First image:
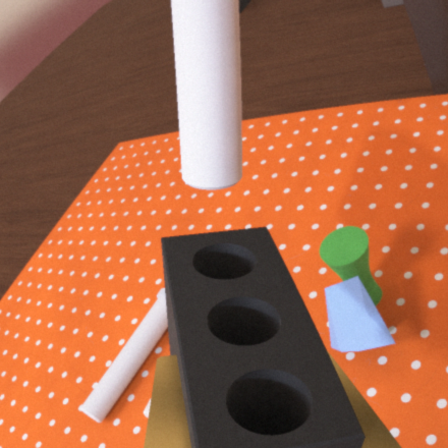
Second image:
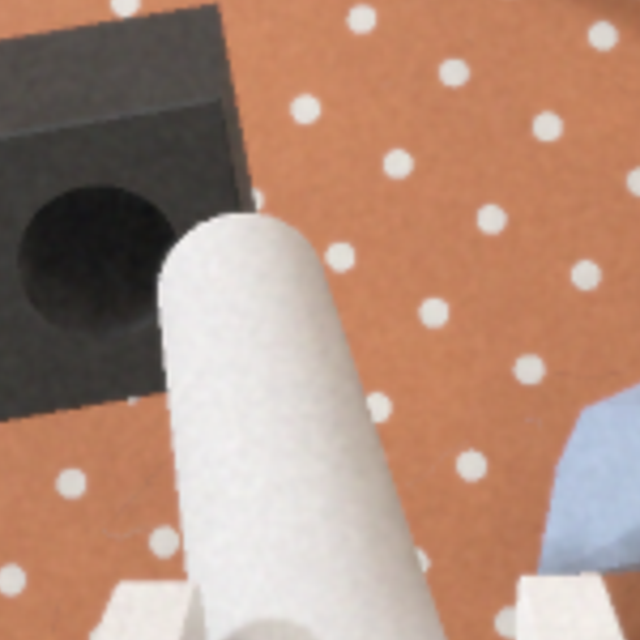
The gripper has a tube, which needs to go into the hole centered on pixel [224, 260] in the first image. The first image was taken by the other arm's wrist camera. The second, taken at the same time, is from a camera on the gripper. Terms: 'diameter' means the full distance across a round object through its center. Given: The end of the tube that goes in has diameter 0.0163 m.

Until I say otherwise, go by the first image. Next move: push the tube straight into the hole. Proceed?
Not yet. Swing the tube's back end 3.3° towards the camera, pivoting on its tip. Shift the tube 2.9 mm right and 14.4 mm towards the camera. Then guide it straight in.
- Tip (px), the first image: (212, 179)
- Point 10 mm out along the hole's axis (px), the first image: (224, 227)
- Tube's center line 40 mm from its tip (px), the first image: (206, 30)
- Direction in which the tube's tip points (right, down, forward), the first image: [0.08, 0.86, 0.50]
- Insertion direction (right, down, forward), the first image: [0.08, 0.83, 0.55]
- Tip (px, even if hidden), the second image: (241, 289)
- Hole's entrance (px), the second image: (100, 263)
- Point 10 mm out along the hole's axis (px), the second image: (95, 295)
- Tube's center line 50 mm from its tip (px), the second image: (289, 510)
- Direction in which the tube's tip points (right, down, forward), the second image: [-0.15, -0.28, 0.95]
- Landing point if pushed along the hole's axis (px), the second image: (239, 235)
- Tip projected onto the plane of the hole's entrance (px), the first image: (213, 232)

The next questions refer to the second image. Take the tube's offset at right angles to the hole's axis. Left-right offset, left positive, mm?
-14.3 mm

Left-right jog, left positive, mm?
14.3 mm

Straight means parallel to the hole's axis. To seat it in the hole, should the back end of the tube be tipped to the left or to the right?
left

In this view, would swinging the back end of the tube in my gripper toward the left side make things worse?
No
